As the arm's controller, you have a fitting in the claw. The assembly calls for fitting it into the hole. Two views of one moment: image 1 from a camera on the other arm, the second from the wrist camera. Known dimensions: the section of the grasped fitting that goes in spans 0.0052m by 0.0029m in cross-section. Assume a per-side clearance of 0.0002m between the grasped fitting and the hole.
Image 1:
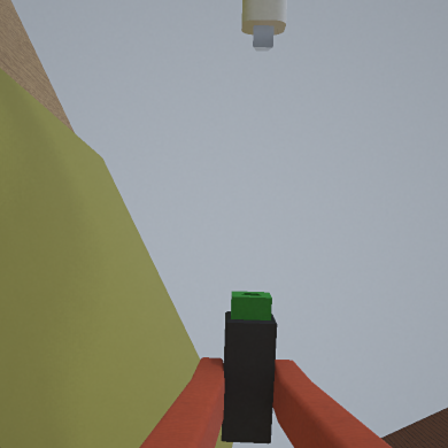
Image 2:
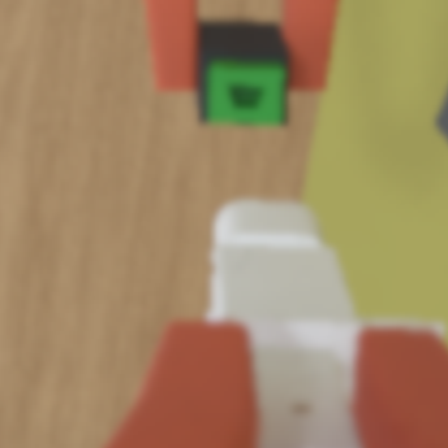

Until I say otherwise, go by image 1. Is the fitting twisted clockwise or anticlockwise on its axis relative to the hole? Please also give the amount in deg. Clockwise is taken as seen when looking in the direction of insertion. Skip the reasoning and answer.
0°

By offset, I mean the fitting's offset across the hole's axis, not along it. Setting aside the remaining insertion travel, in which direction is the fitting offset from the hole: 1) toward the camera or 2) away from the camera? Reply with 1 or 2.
2

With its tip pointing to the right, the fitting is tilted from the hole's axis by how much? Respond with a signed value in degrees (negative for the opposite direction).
0
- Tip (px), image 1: (262, 49)
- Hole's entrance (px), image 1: (251, 294)
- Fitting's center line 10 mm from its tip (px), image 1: (264, 7)
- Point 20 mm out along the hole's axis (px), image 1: (254, 221)
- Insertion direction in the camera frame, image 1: [-0.03, 0.99, 0.15]
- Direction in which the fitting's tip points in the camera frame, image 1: [-0.03, 0.99, 0.15]
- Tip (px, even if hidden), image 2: (264, 231)
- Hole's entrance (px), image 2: (246, 97)
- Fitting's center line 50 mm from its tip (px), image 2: (295, 399)
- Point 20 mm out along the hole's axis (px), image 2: (251, 124)
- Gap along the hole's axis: 64.1 mm
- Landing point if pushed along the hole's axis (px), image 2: (242, 114)
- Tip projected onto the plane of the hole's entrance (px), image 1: (251, 292)

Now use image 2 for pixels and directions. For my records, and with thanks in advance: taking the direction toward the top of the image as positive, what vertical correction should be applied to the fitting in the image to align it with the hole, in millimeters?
+2.7 mm
